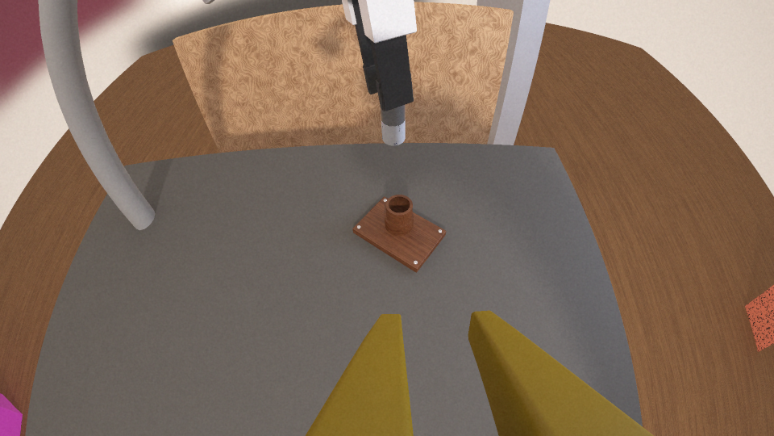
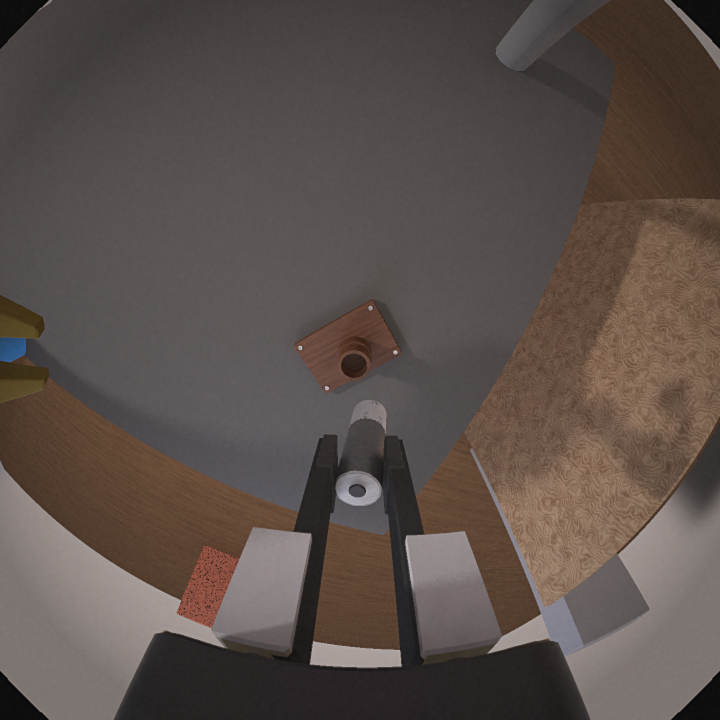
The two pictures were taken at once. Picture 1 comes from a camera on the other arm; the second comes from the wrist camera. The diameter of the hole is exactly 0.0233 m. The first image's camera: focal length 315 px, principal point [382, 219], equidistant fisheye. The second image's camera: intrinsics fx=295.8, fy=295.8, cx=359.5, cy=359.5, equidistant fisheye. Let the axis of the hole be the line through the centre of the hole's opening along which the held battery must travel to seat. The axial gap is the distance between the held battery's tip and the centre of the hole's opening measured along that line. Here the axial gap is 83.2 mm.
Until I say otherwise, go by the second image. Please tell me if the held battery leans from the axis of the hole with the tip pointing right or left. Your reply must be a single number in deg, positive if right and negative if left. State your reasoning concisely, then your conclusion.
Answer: Tip at [369, 414]
50 mm back along its center line: [362, 462]
If it were straight, that would be at [372, 467]
The difference has a component of 10.3 px left
At about 2.08 px/mm, that's 10.3 / 2.08 = 5.0 mm
Its rear end leans asin(5.0 / 50) = 6° that way, so its tip points right
Answer: 6
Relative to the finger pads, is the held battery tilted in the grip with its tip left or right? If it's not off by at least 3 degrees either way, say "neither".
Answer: right
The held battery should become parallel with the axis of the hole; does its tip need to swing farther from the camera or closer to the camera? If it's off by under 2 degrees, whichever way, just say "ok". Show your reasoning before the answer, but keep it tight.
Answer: If it were straight, the held battery would be seen about 31° from end-on
It's seen about 28° from end-on
Its rear end leans 31 - 28 = 3° closer to the camera, so its tip points farther from the camera
Answer: closer
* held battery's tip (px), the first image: [393, 137]
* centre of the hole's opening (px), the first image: [399, 204]
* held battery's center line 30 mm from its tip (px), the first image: [392, 113]
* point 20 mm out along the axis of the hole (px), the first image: [399, 192]
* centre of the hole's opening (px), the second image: [354, 365]
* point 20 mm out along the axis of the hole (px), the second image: [353, 375]
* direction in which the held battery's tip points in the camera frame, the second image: [0.10, -0.30, 0.95]
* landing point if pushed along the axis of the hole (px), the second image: [367, 365]
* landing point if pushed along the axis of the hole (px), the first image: [394, 197]
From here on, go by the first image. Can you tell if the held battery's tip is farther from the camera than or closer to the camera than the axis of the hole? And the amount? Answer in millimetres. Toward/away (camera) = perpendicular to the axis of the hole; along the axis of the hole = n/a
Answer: farther, 10.4 mm
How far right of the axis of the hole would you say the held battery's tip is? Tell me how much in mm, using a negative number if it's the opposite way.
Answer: -5.4
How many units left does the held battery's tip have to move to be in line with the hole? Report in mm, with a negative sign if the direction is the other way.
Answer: -5.4
